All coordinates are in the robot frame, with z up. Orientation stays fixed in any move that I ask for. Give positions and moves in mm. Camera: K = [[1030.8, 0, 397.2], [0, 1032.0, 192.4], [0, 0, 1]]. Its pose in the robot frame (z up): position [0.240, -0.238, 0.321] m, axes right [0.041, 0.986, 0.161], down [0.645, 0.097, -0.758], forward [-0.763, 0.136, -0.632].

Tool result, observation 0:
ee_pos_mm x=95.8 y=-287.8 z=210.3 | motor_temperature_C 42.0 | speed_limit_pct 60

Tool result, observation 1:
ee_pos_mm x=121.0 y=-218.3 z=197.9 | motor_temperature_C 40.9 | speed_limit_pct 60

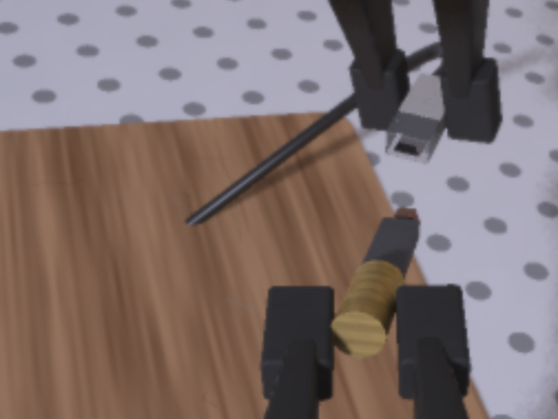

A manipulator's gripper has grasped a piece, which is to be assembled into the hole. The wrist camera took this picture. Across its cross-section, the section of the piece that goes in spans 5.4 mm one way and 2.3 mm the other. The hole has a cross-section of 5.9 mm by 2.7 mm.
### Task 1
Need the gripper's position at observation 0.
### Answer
x=95.8 y=-287.8 z=210.3

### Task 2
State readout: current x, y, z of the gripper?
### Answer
x=121.0 y=-218.3 z=197.9

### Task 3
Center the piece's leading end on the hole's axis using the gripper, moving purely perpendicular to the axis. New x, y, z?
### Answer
x=119.1 y=-223.8 z=200.5
